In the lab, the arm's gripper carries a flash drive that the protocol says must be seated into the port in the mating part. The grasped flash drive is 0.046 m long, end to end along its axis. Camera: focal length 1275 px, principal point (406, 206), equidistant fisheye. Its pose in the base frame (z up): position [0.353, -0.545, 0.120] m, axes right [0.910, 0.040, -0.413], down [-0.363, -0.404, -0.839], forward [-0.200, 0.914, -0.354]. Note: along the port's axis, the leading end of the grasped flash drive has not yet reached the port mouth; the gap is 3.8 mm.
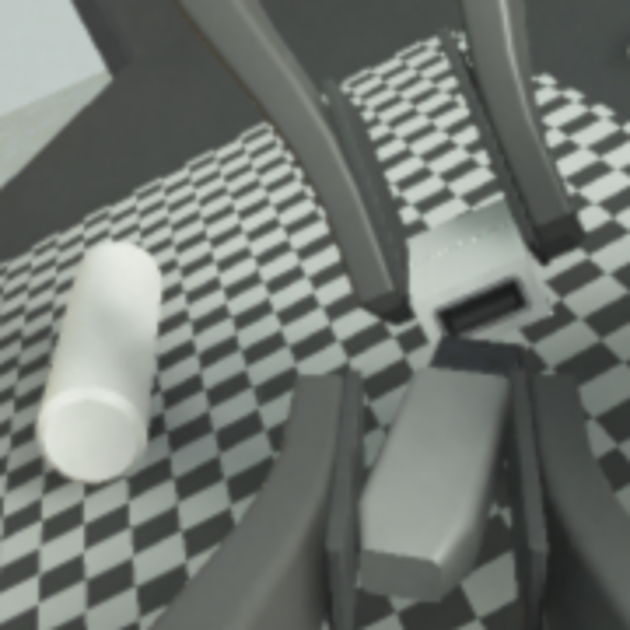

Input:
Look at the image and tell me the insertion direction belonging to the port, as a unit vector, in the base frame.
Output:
[-0.06, 1.00, -0.01]

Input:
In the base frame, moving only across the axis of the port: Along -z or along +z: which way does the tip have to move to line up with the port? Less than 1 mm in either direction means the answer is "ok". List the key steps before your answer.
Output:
Move right ≈ 0.8 mm, along [0.96, 0.06, -0.27]
Move to the far side ≈ -4.8 mm, along [-0.27, -0.03, -0.96]
z: 0.8 × -0.27 + -4.8 × -0.96 = 4.4 mm
=> +z

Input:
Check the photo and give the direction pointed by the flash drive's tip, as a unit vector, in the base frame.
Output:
[0.22, 0.98, -0.02]

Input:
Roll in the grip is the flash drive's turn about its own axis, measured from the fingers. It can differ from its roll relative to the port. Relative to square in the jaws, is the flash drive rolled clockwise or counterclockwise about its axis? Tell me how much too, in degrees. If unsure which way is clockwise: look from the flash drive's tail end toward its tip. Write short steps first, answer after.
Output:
Across its tip, its midline runs from (440, 346) to (524, 356)
Square in the fingers, that would run from (440, 346) to (524, 357)
So it's rolled about 1° counterclockwise
=> 1 degree counterclockwise

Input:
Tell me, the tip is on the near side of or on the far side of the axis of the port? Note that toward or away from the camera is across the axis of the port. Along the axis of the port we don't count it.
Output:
far side

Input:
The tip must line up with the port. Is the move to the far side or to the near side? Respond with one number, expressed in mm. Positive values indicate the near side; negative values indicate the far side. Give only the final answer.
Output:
+4.8

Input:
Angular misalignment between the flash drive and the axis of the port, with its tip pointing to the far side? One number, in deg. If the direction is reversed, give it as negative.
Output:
-4

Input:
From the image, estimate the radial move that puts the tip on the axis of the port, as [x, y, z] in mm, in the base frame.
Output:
[2.1, 0.2, 4.4]

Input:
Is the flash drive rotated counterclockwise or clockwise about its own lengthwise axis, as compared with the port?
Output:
clockwise

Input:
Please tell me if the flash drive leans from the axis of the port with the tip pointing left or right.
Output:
right

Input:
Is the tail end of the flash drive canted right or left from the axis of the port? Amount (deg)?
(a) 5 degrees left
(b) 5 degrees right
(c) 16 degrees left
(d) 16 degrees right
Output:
c
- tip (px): (482, 351)
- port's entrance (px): (482, 309)
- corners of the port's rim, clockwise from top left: (436, 312), (515, 278), (528, 305), (449, 339)
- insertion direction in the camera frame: [-0.01, -0.37, 0.93]
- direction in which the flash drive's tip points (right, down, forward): [0.25, -0.46, 0.86]
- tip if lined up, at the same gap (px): (484, 321)
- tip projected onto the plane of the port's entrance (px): (480, 339)
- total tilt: 16 degrees
